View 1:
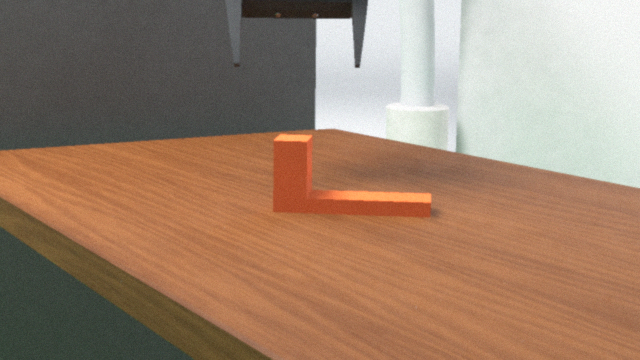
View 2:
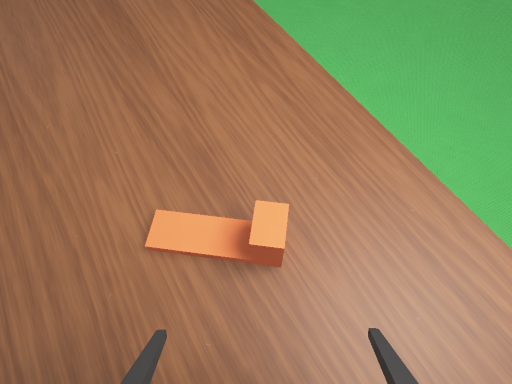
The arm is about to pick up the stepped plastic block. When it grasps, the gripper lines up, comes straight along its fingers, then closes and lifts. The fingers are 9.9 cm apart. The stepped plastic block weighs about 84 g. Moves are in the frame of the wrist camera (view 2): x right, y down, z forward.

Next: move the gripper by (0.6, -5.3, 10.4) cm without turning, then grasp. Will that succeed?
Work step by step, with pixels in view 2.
Open fingertips: (209, 212) and (329, 210)
Their height above the table: 4.0 cm
Way in: clear.
The fingers overlap it by 2.6 cm from their tips.
Width at the pads: 2.8 cm
Once gripped, the pads press on it head-on.
Weight: about 84 g
Center of mass: (238, 235)
The pads can hold that.
Answer: Yes.
